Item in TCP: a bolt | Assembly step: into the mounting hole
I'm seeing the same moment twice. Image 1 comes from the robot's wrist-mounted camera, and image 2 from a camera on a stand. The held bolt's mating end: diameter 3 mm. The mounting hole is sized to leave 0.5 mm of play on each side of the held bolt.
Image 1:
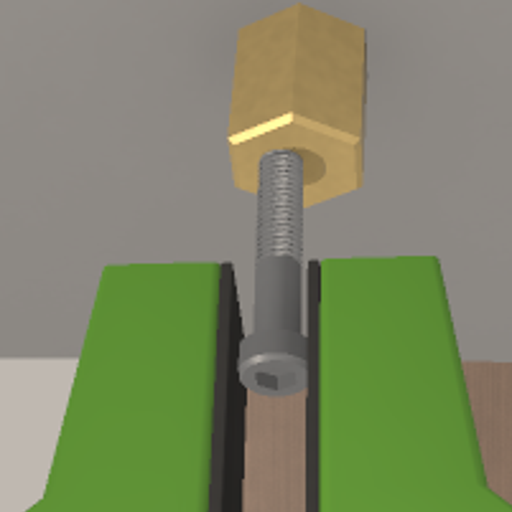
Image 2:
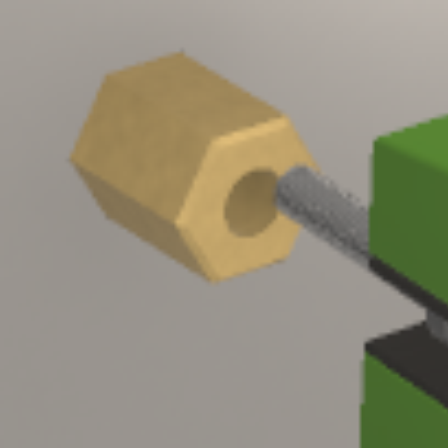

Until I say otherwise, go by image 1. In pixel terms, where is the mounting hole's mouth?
(296, 167)
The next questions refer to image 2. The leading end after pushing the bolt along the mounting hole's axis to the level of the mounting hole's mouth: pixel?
(281, 180)
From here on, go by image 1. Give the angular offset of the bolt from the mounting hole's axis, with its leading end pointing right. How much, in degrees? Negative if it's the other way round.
-2.3
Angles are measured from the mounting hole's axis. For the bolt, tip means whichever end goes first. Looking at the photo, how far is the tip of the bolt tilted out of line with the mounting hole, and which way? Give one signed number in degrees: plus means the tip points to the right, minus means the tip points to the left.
-2.3°
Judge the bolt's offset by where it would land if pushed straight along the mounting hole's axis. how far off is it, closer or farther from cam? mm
closer, 1.7 mm
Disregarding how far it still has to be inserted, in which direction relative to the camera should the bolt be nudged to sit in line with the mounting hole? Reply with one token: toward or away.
away
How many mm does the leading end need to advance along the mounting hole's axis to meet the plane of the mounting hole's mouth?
1.1 mm
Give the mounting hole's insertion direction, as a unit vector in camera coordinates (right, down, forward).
[0.04, -0.80, 0.60]
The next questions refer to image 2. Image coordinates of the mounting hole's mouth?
(254, 203)
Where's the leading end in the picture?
(293, 188)
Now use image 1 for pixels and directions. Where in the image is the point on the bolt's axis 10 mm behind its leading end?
(278, 286)
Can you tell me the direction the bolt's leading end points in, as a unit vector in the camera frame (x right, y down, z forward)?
[-0.01, -0.80, 0.60]
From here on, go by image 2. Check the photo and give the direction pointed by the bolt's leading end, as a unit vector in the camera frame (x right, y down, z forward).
[-0.61, -0.48, 0.63]
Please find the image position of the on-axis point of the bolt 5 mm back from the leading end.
(349, 225)
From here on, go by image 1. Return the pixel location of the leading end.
(281, 162)
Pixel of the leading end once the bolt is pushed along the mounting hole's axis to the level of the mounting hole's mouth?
(282, 149)
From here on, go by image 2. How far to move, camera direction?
0.9 mm toward the camera.
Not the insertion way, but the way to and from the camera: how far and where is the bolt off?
0.9 mm too far from the camera
